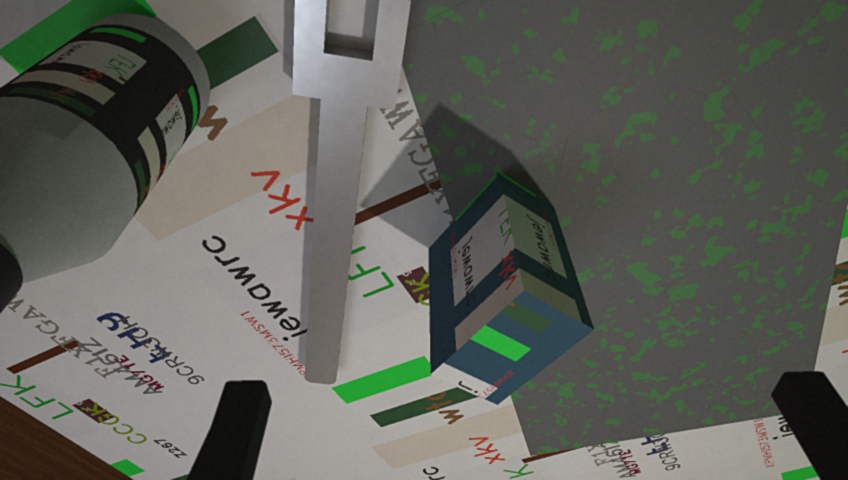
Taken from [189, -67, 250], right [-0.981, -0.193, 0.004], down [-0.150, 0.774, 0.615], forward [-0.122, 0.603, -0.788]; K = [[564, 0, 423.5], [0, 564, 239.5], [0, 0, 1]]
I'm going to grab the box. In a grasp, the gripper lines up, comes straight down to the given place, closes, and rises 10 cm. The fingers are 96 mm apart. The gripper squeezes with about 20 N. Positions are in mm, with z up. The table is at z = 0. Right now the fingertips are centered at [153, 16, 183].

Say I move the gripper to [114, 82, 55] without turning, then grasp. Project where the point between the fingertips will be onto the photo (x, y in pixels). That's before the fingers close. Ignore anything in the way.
[521, 253]

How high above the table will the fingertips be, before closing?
55 mm

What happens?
It slips out as the fingers close.
